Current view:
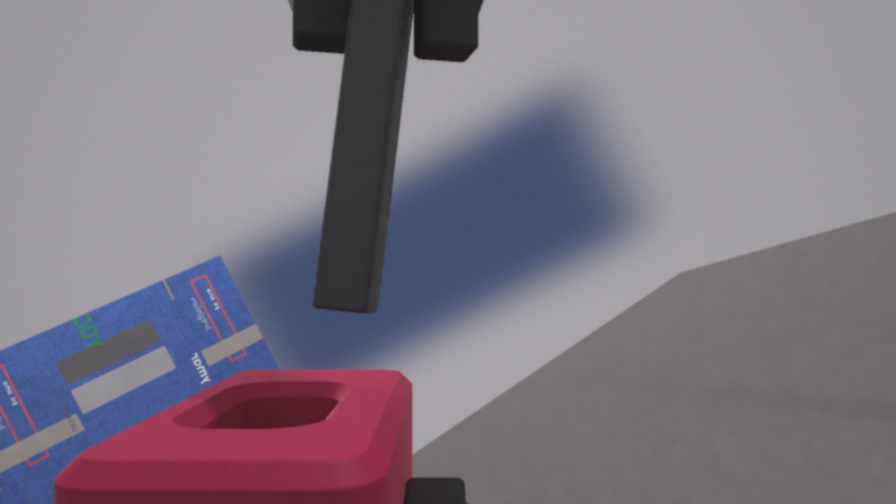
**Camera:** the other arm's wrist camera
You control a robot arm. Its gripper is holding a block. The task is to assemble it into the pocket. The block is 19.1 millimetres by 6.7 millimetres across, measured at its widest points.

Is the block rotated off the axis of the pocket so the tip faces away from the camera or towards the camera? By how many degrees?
towards, 2°
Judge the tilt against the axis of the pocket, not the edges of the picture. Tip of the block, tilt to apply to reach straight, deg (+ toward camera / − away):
-2°
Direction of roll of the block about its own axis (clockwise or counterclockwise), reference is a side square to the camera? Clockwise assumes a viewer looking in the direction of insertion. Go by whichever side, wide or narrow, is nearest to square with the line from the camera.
clockwise
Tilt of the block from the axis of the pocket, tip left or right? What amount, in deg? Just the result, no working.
left, 7°
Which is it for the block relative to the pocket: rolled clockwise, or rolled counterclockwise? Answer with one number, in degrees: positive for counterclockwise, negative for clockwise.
2
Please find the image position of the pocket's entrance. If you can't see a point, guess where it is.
(273, 400)
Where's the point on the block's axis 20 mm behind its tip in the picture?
(366, 160)
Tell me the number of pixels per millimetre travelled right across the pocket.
8.2
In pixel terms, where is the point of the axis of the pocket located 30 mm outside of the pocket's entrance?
(274, 164)
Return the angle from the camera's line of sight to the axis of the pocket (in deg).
79°
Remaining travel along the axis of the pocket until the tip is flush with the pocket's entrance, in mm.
11.2 mm
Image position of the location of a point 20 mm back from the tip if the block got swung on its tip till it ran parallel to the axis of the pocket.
(348, 158)
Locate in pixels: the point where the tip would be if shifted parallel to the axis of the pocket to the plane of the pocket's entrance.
(347, 396)
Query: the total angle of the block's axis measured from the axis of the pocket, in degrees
7°
